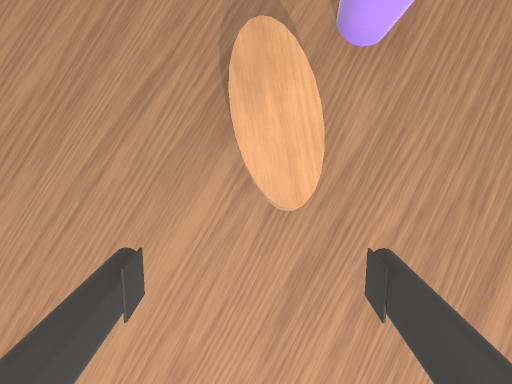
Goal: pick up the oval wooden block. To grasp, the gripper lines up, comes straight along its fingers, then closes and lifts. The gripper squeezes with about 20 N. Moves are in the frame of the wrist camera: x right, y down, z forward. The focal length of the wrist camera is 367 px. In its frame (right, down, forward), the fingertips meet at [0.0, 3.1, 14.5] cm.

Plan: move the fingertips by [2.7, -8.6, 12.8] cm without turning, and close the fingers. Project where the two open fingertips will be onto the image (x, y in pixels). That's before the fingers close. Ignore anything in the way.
[232, 118] and [350, 118]

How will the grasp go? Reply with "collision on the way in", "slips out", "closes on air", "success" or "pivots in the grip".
closes on air
